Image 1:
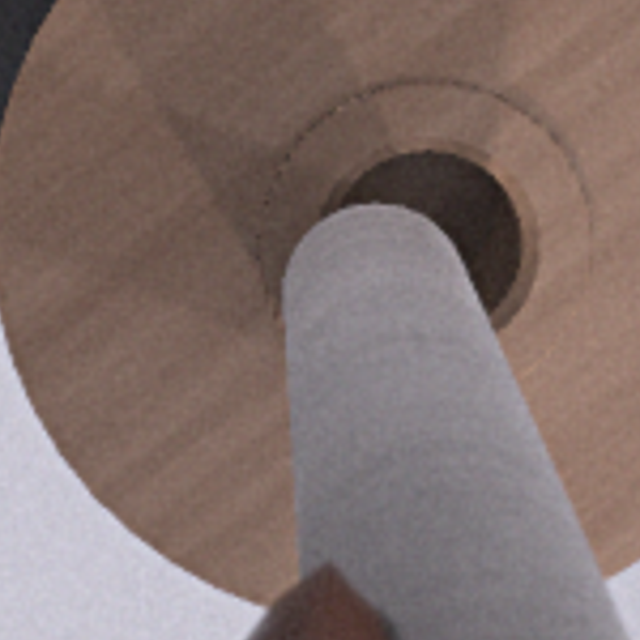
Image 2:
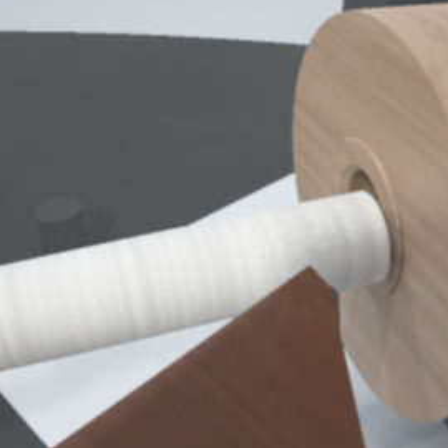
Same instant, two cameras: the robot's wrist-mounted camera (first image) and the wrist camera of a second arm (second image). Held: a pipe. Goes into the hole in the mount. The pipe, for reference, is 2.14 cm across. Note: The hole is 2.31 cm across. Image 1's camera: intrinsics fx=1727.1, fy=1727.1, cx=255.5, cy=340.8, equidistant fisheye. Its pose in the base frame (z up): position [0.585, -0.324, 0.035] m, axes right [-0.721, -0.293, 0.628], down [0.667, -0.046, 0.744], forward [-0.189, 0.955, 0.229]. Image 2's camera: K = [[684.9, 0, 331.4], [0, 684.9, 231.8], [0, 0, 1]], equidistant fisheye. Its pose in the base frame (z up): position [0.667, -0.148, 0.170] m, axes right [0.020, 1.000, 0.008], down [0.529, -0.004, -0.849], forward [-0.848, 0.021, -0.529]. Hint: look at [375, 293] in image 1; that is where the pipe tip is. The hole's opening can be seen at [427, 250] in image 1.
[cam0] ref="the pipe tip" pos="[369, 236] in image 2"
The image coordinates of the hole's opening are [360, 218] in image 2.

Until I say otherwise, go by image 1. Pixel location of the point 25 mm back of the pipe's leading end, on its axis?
[391, 358]
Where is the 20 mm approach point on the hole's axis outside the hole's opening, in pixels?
[445, 296]
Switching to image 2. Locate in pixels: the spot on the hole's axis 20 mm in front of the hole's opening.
[282, 235]
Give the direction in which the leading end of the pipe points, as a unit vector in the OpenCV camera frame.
[0.92, -0.20, 0.34]
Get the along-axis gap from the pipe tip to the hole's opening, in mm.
2
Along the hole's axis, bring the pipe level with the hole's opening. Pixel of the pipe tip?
[375, 235]
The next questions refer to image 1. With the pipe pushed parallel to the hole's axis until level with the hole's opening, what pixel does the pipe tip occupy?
[374, 289]
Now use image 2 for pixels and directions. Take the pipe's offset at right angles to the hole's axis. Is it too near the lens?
Yes
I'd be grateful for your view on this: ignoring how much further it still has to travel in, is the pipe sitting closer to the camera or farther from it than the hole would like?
closer
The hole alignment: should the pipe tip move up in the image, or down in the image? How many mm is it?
5 mm up
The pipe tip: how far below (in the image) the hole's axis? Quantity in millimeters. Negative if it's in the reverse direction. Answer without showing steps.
+5
